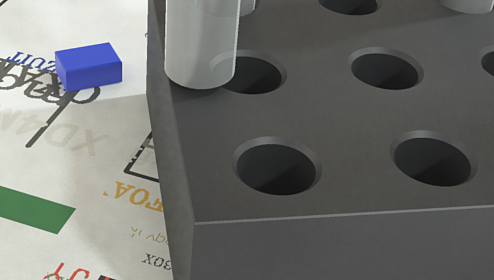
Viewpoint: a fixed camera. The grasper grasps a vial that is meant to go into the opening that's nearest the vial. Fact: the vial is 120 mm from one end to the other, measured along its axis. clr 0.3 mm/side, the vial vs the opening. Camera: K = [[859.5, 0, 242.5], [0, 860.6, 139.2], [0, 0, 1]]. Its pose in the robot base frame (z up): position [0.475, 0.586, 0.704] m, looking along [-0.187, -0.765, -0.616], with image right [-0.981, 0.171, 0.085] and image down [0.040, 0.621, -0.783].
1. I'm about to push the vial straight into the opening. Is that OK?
No. Move the vial 16.1 mm right and 5.2 mm away from the camera. Then push it straight in.
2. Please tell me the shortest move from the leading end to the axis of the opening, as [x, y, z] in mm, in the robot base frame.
[-16.8, -1.8, 0.0]
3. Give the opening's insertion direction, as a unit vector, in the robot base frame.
[0.00, 0.00, -1.00]
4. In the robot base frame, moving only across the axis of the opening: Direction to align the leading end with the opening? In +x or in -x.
-x
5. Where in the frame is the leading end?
(199, 71)
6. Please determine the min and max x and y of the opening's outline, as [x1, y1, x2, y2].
[212, 52, 282, 91]
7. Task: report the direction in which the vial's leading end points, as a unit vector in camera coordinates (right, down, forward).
[-0.08, 0.78, 0.62]
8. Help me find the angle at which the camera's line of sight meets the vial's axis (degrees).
56
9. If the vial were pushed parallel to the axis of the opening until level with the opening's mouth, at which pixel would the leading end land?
(199, 75)
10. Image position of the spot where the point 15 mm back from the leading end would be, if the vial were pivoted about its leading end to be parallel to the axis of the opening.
(201, 32)
